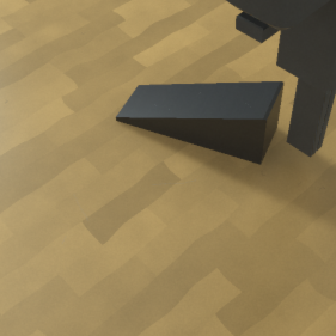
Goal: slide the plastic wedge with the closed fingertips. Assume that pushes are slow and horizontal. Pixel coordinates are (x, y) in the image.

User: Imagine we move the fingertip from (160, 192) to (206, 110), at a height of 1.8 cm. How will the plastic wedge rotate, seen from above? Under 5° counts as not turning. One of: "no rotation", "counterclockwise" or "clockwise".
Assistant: clockwise
